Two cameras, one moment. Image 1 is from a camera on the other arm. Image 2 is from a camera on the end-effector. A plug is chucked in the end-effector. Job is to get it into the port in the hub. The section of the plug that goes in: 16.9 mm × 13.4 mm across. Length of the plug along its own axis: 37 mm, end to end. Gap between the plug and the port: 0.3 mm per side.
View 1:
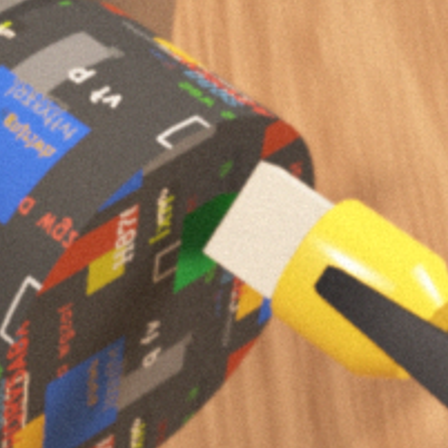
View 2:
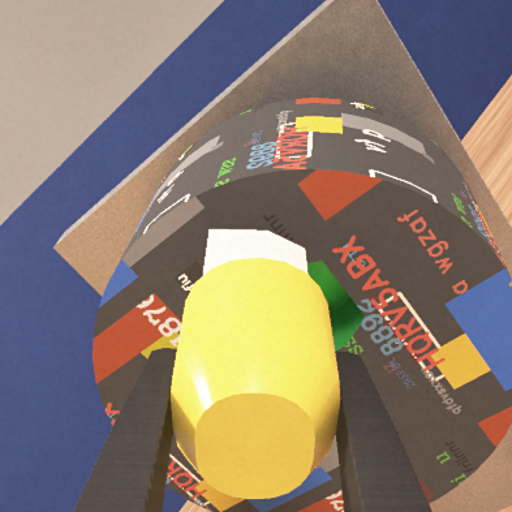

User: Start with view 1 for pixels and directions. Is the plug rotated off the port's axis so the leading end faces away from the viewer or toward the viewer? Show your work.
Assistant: Leading end at (248,211)
10 mm back along its center line: (295,244)
If it were straight, that would be at (294,243)
The difference has a component of 2.0 px away from the viewer
At about 2.72 px/mm, that's 2.0 / 2.72 = 0.7 mm
Its back end leans asin(0.7 / 10) = 4° that way, so its leading end points toward the viewer
Answer: toward
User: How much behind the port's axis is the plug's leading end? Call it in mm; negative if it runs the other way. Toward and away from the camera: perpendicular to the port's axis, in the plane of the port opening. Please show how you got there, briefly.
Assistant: View 1: leading end at (248,211), port at (207,237)
View 2: leading end at (256,284), port at (308,312)
Let g be the gap along the axis, d the offset away from view 1's camera, and s the offset downward in view 1
s ≈ -7.3 mm
In view 1 it looks 2.7 mm out along the axis: 0.89 g + 0.46 d + 0.01 s = 2.7
In view 2 it looks -7.8 mm across the axis (right is positive): 0.98 d - 0.18 s = -7.8
Solving: g = 7.9 mm, d = -9.3 mm
Answer: -9.3
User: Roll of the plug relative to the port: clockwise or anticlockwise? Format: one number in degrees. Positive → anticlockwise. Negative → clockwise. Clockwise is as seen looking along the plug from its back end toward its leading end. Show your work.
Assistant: Across its leading end, its midline runs from (220,255) to (276,166)
Matched to the port, that would run from (240,248) to (256,172)
So it's rolled about 40° clockwise
Answer: -40
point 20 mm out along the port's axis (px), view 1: (296,302)
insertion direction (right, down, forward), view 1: [-0.68, -0.54, 0.50]
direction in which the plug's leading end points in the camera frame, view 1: [-0.71, -0.55, 0.43]
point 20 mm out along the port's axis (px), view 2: (306,383)
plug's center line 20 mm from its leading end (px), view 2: (255,361)
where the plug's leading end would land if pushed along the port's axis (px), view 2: (260,260)
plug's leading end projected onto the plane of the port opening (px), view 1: (212,185)
